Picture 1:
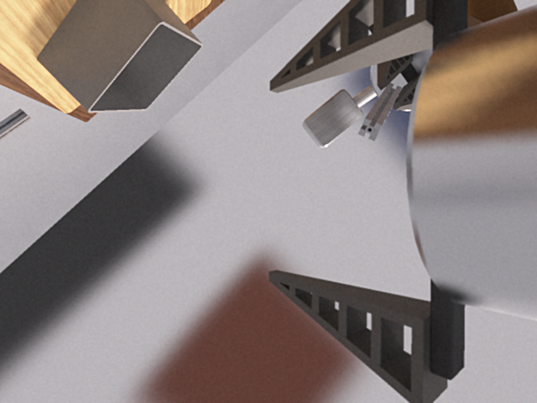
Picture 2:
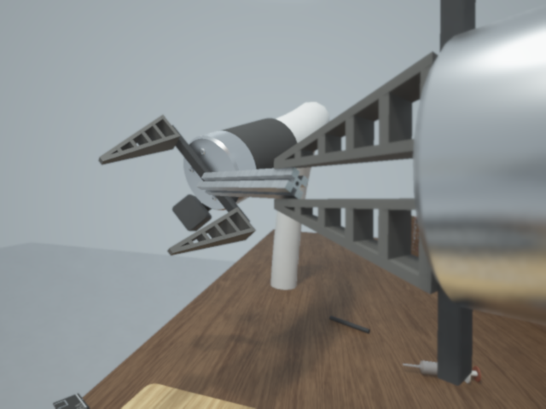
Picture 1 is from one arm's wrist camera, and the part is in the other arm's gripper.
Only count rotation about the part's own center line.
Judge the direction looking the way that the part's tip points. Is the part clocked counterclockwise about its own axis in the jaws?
no
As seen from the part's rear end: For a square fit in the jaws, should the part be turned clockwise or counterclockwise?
counterclockwise
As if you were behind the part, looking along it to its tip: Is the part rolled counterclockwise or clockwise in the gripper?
clockwise
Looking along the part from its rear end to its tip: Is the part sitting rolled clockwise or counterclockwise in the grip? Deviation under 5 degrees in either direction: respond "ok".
clockwise
